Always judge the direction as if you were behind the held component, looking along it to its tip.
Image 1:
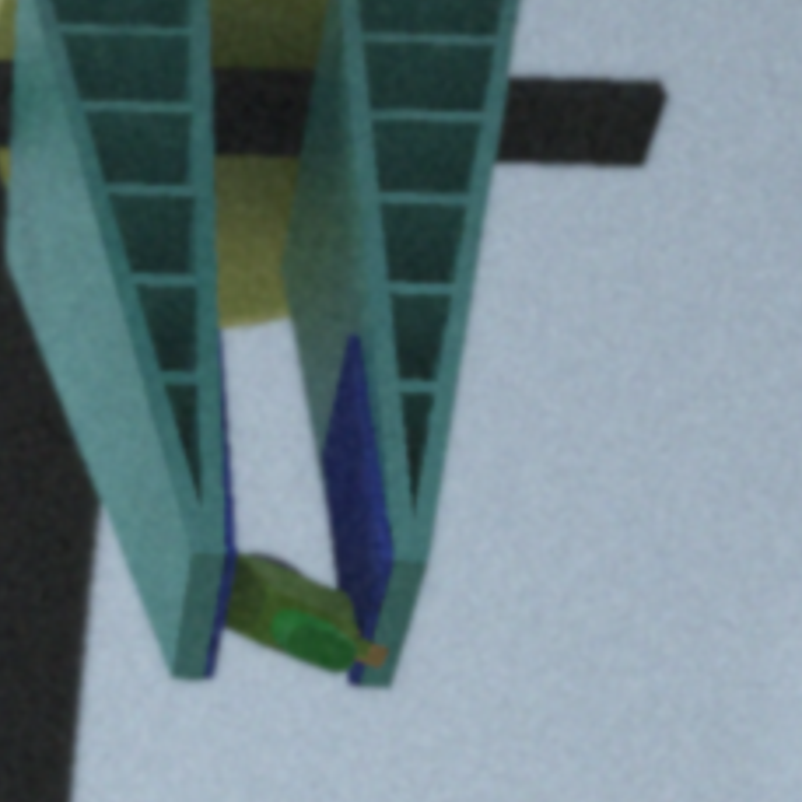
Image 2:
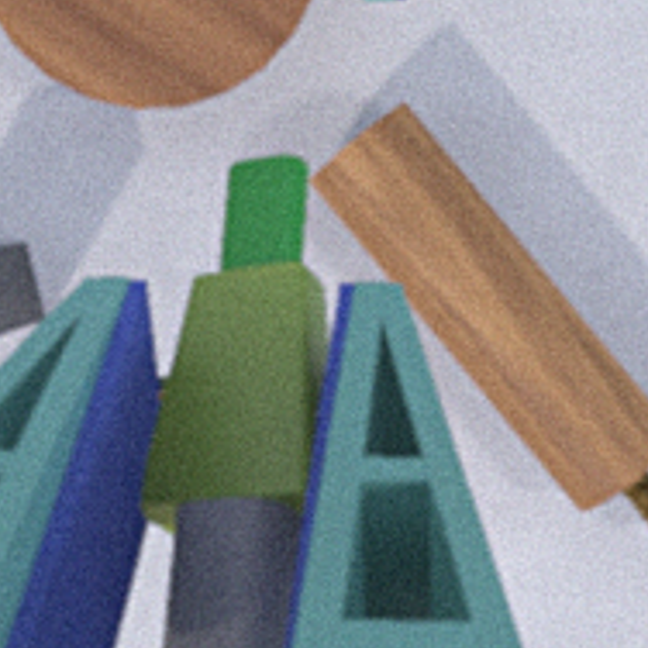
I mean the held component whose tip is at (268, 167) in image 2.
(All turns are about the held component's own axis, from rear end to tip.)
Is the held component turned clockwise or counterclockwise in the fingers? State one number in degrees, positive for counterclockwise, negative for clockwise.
+18
